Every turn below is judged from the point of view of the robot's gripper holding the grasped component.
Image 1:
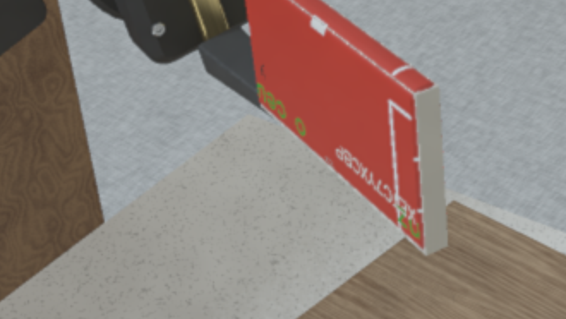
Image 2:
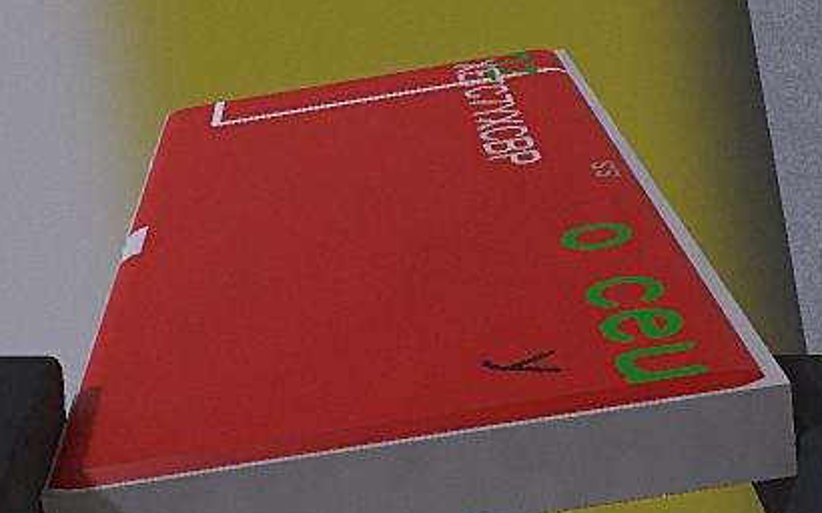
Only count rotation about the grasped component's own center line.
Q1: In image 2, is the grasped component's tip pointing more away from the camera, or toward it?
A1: Away
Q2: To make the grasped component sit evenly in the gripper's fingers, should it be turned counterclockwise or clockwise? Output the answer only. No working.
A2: Clockwise
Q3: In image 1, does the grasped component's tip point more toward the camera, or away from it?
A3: Toward
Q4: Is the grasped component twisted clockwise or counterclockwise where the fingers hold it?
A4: Counterclockwise
